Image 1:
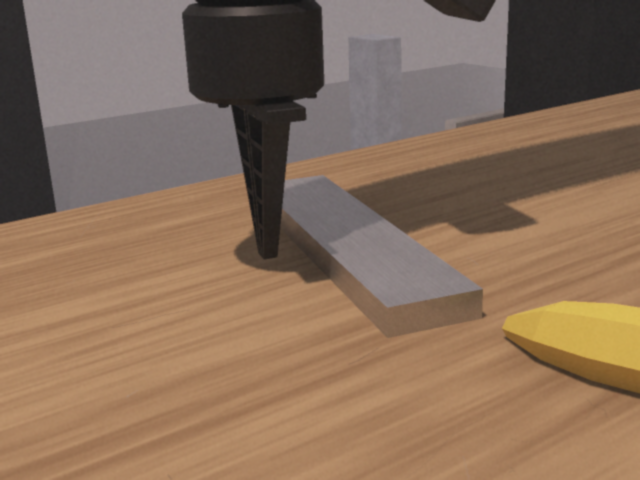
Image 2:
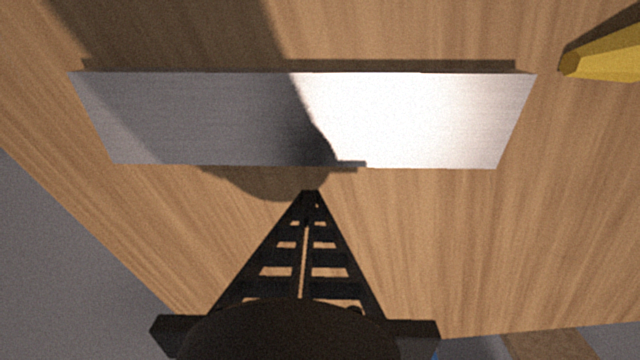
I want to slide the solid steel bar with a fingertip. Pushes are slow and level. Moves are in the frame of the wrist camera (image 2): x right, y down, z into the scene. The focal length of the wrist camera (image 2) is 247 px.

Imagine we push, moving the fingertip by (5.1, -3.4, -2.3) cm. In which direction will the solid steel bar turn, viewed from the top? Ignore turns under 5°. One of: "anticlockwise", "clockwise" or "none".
anticlockwise

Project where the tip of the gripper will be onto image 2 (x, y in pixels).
(411, 129)

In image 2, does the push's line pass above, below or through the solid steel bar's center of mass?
Below it
